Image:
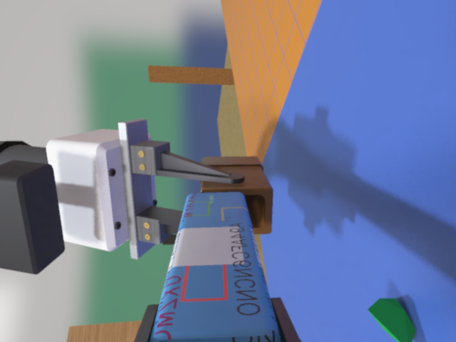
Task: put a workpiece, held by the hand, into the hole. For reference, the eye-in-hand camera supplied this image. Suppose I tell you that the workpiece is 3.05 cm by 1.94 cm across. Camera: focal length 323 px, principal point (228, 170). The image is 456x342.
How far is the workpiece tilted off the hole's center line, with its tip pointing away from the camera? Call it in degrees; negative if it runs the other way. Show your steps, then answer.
If it were straight, the workpiece would be seen about 23° from end-on
It's seen about 22° from end-on
Its rear end leans 23 - 22 = 1° towards the camera, so its tip points away from the camera
Final answer: 1

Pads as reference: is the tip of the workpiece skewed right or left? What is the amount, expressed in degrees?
right, 1 deg

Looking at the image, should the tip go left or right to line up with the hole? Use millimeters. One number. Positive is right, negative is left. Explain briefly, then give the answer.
Tip at (215, 209), hole at (237, 212)
Gap along the axis ≈ 3.2 mm
Pushed straight in, it lands at (215, 207)
Its miss has a component of 20.5 px left
Scale that way ≈ 1.85 px/mm
Offset = 20.5 / 1.85 = 11.1 mm
Final answer: 11.1

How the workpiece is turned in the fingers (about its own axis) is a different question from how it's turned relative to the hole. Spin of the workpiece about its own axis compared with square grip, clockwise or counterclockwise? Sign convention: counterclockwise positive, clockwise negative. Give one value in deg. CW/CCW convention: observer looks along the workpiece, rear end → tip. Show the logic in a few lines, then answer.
Across its tip, its midline runs from (188, 210) to (242, 208)
Square in the fingers, that would run from (188, 210) to (242, 208)
So it's rolled about 0°
Final answer: 0

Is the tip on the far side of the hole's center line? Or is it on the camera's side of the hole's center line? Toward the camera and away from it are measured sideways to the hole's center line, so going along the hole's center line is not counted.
camera's side

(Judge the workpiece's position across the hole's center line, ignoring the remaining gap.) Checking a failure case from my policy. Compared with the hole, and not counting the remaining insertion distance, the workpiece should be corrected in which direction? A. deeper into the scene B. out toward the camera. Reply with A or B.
A

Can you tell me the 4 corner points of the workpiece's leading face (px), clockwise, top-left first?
(188, 194), (242, 192), (242, 223), (189, 225)

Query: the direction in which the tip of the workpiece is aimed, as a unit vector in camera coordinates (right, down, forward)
[-0.04, -0.26, 0.97]

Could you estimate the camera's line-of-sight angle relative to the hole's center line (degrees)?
24 deg

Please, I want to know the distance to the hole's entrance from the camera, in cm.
17.7 cm

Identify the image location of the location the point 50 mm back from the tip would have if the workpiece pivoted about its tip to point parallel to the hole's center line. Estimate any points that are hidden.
(217, 260)
